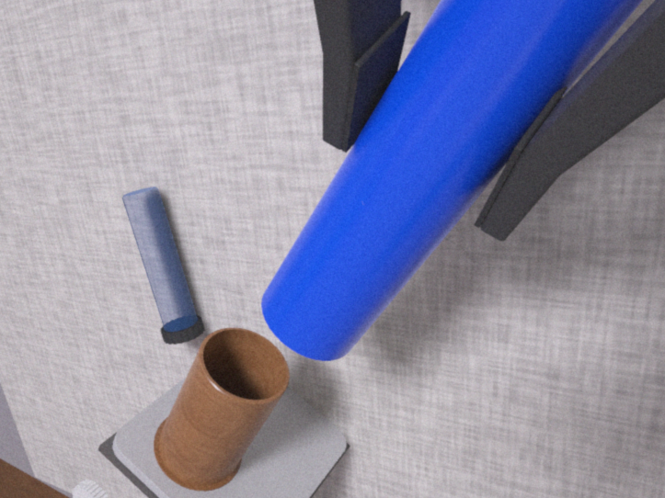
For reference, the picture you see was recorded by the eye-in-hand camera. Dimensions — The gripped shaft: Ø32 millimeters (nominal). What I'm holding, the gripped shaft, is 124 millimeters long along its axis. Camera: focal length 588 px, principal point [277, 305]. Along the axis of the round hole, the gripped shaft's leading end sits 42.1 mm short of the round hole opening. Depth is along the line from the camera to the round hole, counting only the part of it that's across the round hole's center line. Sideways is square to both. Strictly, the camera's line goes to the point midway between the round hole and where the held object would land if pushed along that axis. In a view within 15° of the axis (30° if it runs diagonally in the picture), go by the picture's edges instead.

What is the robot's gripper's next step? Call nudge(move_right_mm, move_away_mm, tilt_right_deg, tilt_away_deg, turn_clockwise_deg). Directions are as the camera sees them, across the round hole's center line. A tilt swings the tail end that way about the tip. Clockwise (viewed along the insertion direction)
nudge(-10.8, 10.5, -3, 1, 0)
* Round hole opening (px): [245, 363]
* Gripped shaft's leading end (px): [309, 318]
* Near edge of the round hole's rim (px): [227, 392]
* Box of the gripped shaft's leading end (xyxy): [261, 279, 354, 361]
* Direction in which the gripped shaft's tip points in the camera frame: [-0.41, 0.64, 0.66]
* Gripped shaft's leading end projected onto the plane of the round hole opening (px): [260, 396]
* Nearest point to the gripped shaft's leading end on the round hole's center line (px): [289, 283]
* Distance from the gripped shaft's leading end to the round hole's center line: 15.1 mm
